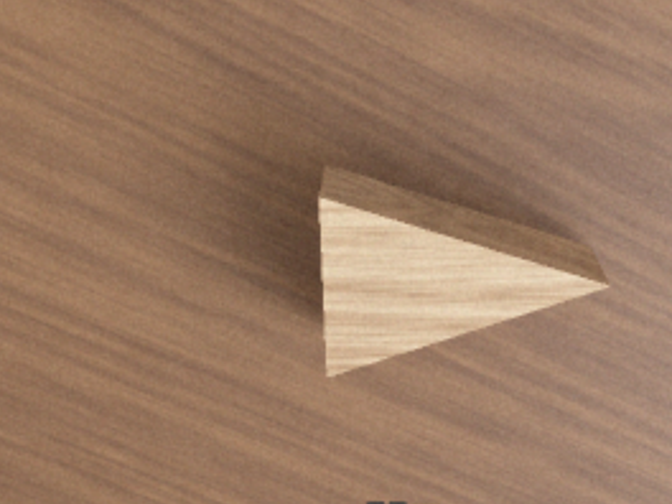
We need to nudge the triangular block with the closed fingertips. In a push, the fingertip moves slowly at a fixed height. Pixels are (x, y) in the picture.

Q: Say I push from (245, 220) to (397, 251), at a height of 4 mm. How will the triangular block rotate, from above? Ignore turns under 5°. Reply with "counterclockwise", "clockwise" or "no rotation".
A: no rotation
